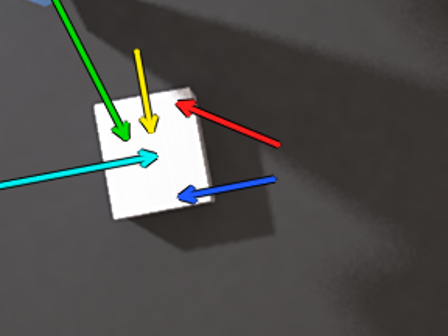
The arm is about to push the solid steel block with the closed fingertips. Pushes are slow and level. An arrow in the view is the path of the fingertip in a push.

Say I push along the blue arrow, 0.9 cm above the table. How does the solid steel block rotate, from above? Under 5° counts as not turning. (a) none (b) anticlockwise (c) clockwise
c
